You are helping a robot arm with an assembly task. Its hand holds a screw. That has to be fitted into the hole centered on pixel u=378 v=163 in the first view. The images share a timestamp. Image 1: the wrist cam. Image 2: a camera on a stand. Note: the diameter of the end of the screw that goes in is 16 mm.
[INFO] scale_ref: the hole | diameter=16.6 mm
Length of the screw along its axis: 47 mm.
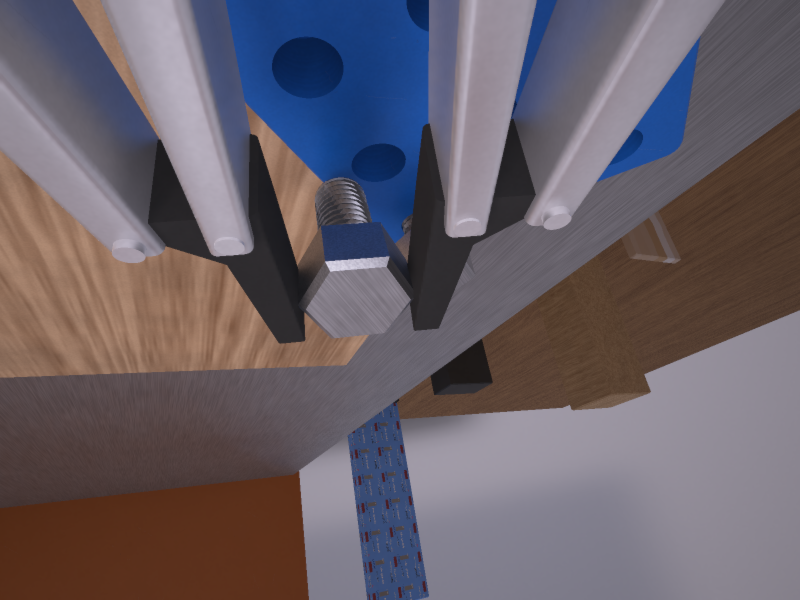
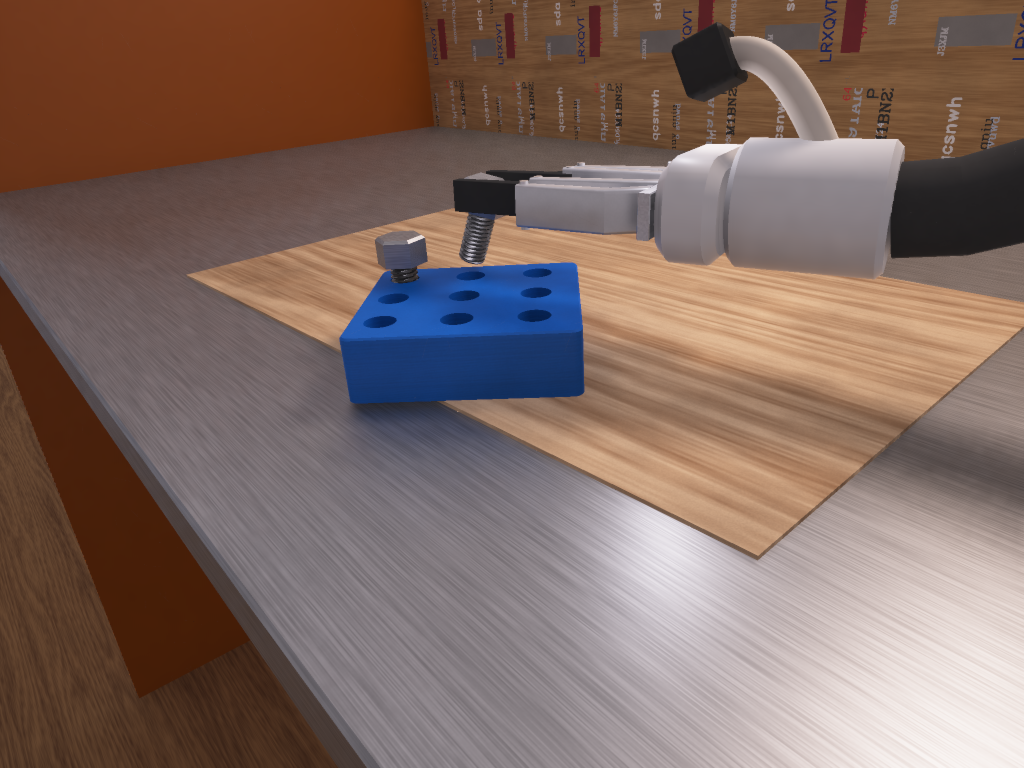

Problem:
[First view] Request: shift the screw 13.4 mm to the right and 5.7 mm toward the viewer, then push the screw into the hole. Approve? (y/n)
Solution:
No. Swing the screw's back end 2° to the left and 20° away from the viewer, pivoting on its leading end. Then make that move, and push it straight in.
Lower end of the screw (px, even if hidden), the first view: [340, 198]
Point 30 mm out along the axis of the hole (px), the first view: [394, 247]
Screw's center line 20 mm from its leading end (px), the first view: [347, 237]
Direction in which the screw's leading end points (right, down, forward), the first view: [-0.18, -0.69, 0.70]
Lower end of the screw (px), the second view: [471, 257]
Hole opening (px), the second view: [470, 275]
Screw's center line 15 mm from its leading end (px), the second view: [477, 235]
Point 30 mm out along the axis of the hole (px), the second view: [466, 223]
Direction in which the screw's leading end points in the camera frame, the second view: [-0.24, 0.78, 0.58]
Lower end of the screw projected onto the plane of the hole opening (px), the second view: [472, 268]
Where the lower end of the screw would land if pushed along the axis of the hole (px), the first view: [337, 182]
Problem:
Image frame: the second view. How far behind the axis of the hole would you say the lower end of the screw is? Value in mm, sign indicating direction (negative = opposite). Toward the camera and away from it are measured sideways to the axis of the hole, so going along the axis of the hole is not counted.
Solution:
14.5
